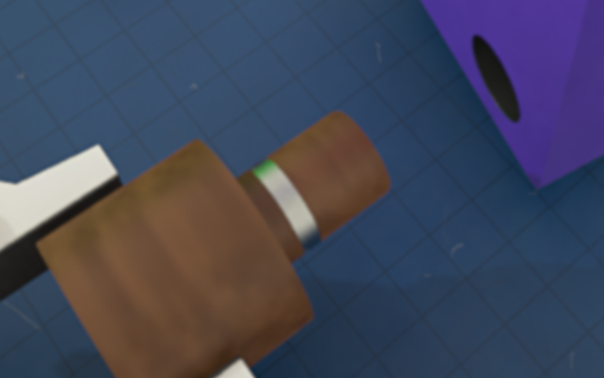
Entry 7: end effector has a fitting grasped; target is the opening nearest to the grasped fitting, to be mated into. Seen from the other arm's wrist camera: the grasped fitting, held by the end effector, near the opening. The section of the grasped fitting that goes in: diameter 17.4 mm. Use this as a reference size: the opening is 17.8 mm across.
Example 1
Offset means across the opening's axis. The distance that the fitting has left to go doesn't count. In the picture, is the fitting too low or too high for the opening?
It's too low in the picture.
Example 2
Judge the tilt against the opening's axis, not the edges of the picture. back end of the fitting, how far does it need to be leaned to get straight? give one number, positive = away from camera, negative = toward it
+6°
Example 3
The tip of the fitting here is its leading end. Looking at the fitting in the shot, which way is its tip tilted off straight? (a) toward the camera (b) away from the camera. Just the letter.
b
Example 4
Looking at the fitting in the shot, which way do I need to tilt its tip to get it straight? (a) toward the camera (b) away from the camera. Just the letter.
a
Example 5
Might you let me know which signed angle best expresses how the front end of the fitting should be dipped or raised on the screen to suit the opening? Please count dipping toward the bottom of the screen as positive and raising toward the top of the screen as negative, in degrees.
+9°
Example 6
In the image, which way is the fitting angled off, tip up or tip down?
Tip up
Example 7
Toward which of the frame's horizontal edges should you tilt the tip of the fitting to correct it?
Toward the bottom edge
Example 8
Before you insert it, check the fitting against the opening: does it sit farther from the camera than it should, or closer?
Closer
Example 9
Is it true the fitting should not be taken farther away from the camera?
No
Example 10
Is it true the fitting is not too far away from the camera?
Yes
